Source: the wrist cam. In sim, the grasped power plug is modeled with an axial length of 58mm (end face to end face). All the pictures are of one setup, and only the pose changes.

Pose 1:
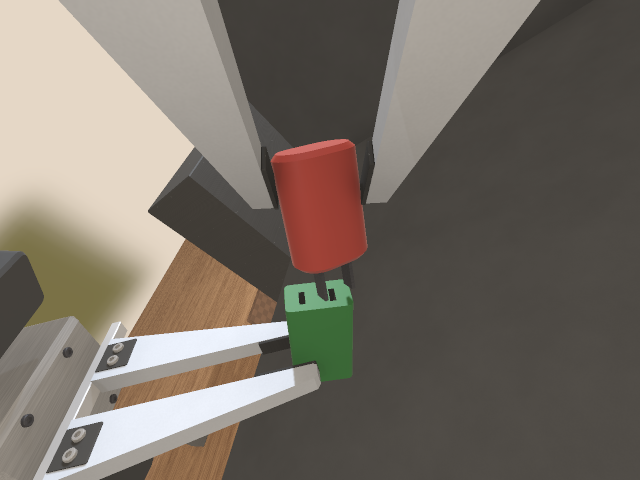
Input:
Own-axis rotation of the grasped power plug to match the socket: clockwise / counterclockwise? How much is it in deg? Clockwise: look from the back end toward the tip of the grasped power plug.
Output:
clockwise, 24.2 degrees
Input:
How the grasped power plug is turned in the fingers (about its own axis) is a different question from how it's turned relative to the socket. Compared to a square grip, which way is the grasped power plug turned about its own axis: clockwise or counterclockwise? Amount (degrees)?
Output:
counterclockwise, 29.0 degrees
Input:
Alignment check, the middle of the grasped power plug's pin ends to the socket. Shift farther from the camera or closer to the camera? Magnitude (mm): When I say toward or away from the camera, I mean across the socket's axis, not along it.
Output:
farther, 2.8 mm
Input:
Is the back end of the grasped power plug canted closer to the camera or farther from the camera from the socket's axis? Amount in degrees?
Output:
farther, 11.6 degrees
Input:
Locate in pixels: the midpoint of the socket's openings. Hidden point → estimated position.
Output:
x=317, y=296
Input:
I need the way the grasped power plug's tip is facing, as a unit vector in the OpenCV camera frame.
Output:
[0.16, 0.91, 0.37]

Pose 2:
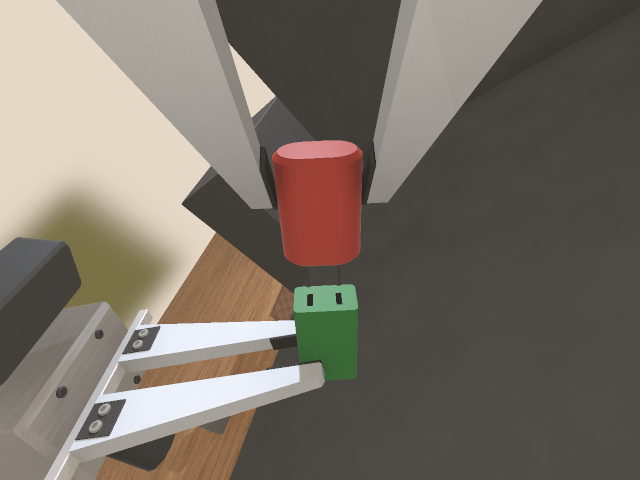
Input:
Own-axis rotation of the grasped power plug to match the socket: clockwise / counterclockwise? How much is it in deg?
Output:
0.0 degrees
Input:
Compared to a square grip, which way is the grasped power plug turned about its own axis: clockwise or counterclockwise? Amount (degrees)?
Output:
0.0 degrees
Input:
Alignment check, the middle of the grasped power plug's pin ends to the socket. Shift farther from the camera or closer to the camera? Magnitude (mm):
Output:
0.0 mm
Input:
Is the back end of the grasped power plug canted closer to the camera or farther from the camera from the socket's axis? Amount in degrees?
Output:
0.0 degrees
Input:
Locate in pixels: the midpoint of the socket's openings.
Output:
x=324, y=299
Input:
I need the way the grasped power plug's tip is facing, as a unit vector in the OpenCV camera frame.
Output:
[0.04, 0.83, 0.55]

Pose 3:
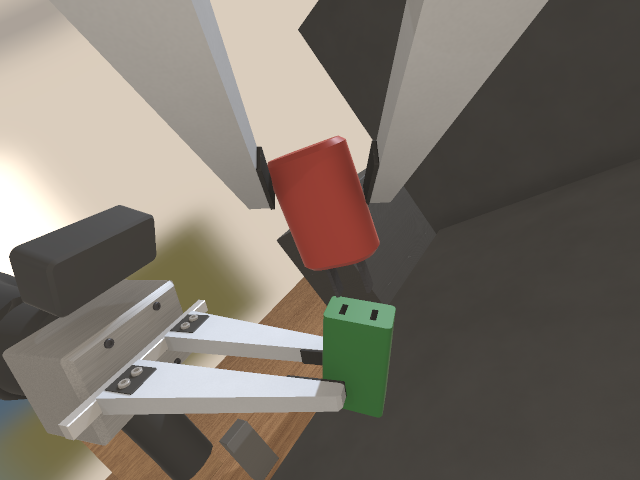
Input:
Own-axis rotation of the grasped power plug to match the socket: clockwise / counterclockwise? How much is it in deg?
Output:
counterclockwise, 1.2 degrees
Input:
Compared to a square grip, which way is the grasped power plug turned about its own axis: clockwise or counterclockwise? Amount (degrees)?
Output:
clockwise, 19.8 degrees
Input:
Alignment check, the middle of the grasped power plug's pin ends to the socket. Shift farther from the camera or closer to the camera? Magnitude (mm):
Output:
farther, 2.1 mm
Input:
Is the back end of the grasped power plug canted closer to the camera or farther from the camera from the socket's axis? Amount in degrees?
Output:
farther, 3.1 degrees
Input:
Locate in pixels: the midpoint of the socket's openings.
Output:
x=358, y=312
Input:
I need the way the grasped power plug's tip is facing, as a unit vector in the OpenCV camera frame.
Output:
[0.34, 0.89, 0.29]
